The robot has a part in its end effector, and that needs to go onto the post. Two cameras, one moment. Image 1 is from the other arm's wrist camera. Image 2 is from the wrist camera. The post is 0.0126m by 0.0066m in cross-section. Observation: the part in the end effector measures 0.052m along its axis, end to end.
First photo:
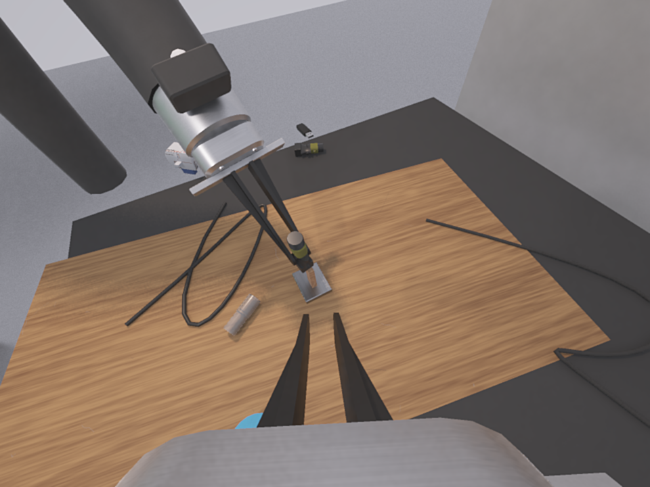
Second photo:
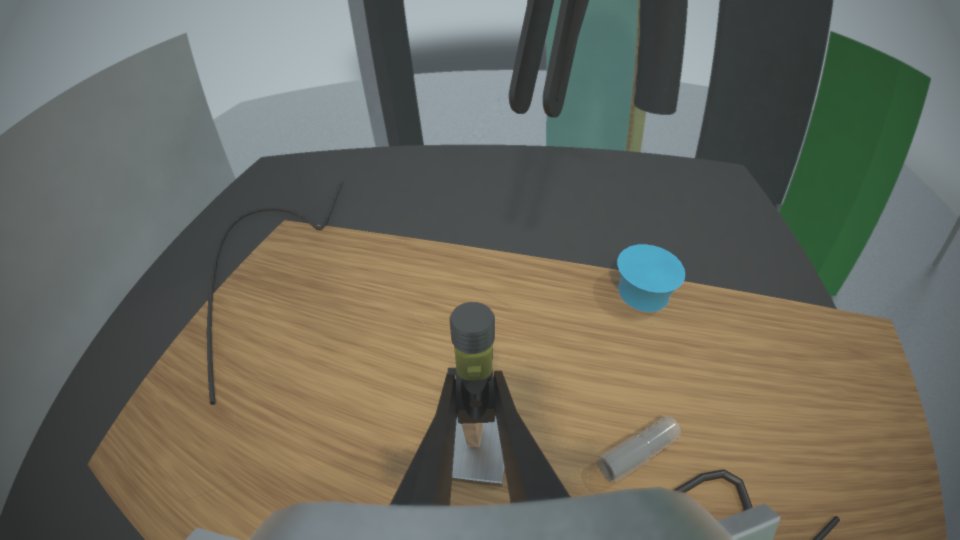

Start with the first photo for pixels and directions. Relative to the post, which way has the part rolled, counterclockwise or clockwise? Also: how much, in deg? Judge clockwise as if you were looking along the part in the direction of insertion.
counterclockwise, 11°

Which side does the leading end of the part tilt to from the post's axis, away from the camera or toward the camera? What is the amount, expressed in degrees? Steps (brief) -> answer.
If it were straight, the part would be seen about 32° from end-on
It's seen about 27° from end-on
Its back end leans 32 - 27 = 5° toward the camera, so its leading end points away from the camera
=> away, 5°

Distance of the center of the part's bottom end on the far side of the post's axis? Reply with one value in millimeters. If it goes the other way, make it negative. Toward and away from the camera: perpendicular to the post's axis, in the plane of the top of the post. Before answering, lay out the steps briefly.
The first photo: leading end at (302, 262), post at (309, 267)
The second photo: leading end at (475, 402), post at (468, 404)
Let g be the gap along the axis, d the offset away from the first photo's camera, and s the offset to the right in the first photo
s ≈ -5.2 mm
In the first photo it looks 7.2 mm out along the axis: 0.51 g + 0.86 d + 0.02 s = 7.2
In the second photo it looks 0.4 mm out along the axis: 0.48 g - 0.75 d + 0.46 s = 0.4
Solving: g = 9.9 mm, d = 2.6 mm
=> 2.6
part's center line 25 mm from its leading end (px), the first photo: (299, 251)
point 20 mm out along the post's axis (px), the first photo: (306, 258)
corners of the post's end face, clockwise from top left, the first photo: (304, 264), (309, 262), (314, 270), (308, 273)
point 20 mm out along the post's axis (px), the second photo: (464, 381)
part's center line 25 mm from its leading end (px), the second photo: (474, 366)
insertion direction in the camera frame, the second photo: [0.07, 0.74, 0.67]
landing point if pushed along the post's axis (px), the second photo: (477, 412)
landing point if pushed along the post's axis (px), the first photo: (304, 267)
